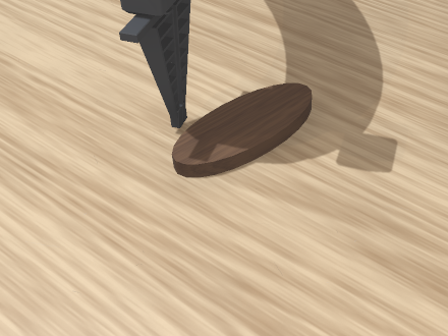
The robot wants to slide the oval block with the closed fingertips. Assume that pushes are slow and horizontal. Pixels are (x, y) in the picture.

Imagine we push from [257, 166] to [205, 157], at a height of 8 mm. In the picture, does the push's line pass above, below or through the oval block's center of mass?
Below it

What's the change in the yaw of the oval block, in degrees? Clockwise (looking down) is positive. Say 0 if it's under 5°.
18
